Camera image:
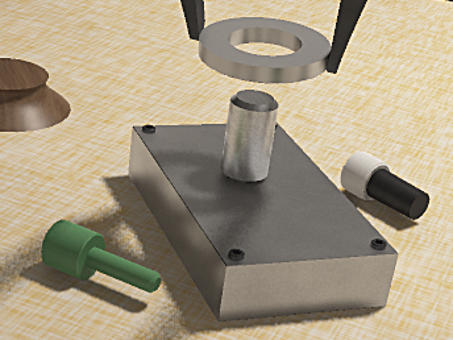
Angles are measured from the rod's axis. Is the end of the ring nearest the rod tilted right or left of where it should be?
right

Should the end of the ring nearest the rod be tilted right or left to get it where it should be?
left

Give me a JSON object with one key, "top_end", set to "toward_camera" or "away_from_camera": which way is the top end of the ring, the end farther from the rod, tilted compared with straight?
{"top_end": "toward_camera"}

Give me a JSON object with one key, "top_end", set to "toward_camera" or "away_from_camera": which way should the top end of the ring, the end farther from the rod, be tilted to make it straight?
{"top_end": "away_from_camera"}

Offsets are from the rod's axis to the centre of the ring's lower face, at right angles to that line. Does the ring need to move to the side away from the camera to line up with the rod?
No

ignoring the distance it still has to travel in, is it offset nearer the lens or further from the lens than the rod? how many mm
further from the lens, 4.6 mm

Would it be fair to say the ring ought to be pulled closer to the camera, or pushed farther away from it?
pulled

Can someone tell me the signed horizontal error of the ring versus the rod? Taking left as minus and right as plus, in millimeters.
+0.9 mm
